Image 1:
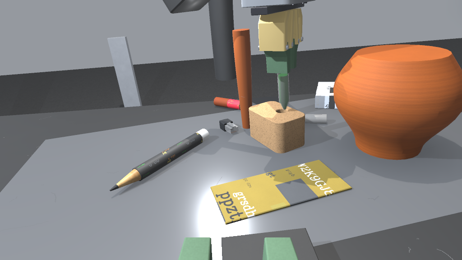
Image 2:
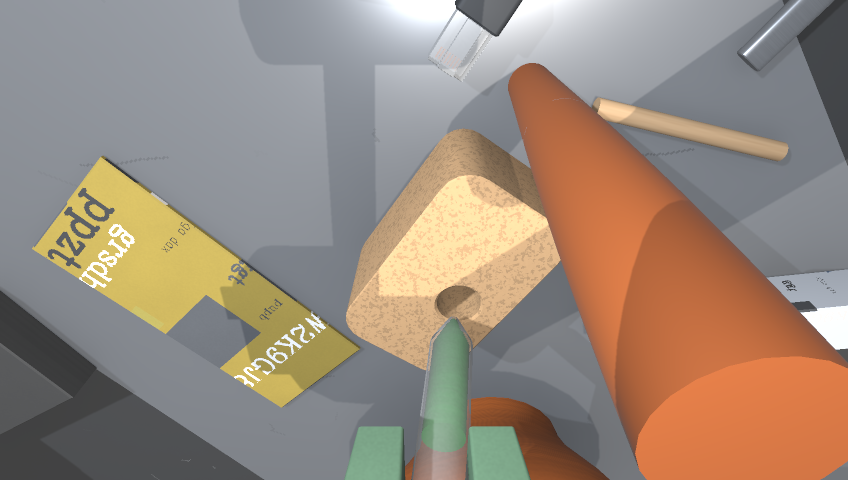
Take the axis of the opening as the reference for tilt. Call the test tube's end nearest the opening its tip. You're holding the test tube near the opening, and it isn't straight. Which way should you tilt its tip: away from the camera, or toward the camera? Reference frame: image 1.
toward
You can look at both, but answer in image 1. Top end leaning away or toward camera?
toward
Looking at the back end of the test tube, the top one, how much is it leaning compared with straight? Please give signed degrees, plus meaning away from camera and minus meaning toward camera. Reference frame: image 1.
-4.4°
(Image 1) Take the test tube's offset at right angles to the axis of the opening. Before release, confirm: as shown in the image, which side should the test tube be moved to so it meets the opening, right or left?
Left
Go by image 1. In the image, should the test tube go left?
Yes
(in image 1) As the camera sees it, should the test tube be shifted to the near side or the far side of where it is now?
the far side
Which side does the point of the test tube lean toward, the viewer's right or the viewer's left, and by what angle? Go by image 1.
The viewer's right, 1.9°
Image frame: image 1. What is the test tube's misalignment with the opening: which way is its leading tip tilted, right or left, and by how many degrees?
Right, 1.9 degrees
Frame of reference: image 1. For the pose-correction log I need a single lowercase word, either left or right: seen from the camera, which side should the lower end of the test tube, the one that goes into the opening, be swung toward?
left
